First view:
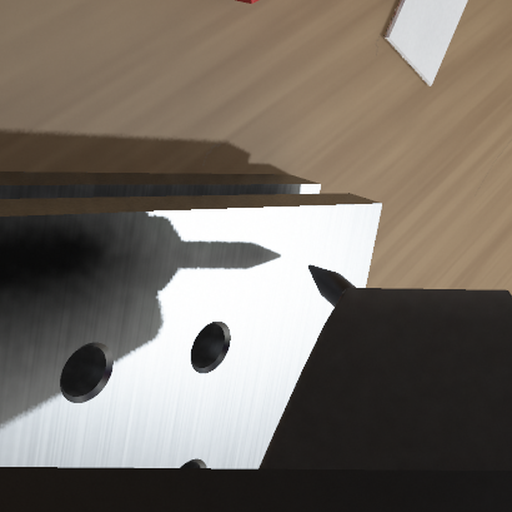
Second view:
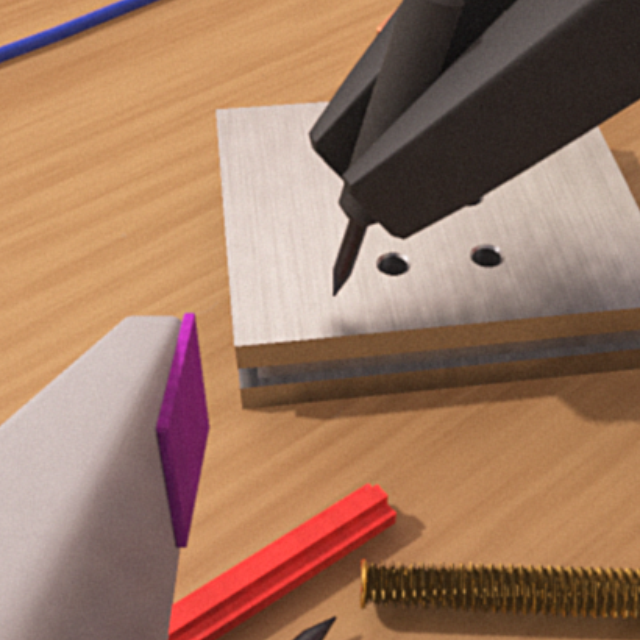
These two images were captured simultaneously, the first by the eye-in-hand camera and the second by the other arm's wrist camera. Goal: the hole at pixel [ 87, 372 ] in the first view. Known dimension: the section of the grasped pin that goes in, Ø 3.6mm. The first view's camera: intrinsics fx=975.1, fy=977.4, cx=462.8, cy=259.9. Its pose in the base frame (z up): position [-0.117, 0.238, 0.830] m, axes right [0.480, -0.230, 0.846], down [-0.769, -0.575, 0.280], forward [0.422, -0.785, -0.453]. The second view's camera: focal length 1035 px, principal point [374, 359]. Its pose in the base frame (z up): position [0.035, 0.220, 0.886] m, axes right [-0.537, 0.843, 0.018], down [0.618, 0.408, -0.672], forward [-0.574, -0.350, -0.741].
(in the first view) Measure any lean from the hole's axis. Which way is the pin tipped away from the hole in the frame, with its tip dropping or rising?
rising
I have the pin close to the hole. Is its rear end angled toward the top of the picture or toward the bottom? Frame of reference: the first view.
Bottom
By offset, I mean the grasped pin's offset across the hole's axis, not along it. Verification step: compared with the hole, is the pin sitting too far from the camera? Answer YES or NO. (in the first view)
YES
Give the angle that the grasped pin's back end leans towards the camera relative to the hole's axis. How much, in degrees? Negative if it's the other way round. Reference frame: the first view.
13
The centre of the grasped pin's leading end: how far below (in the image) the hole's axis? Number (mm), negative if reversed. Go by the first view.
-21
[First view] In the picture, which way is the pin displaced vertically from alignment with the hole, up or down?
Up
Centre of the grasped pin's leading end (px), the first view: [309, 266]
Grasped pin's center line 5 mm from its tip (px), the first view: [329, 283]
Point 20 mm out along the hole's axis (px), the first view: [229, 443]
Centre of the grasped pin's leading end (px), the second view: [333, 296]
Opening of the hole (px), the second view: [487, 255]
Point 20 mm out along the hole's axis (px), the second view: [498, 170]
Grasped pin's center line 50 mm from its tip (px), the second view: [424, 28]
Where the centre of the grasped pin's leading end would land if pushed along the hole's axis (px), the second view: [334, 307]
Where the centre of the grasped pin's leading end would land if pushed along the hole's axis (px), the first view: [292, 260]
